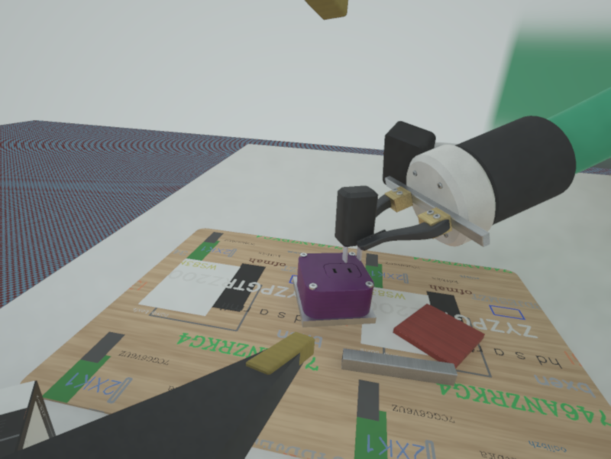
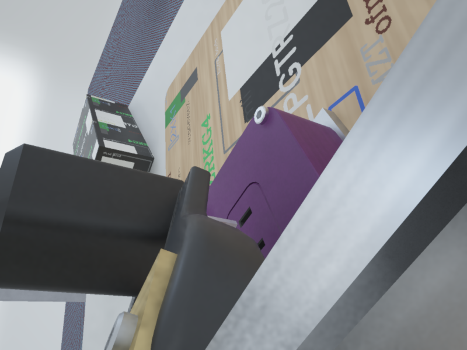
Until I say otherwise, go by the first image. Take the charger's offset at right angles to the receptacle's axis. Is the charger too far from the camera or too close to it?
Too far from the camera, by 4.7 mm.
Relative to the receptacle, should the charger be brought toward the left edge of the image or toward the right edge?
It should be brought toward the left edge.
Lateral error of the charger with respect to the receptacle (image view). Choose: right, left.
Right
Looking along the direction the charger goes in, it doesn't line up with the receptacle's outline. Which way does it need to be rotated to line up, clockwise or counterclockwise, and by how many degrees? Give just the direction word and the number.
clockwise 8.3
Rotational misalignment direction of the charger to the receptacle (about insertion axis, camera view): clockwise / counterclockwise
counterclockwise
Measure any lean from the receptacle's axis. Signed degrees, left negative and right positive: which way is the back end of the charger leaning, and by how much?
-2.3°
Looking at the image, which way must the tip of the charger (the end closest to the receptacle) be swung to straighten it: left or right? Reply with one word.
left
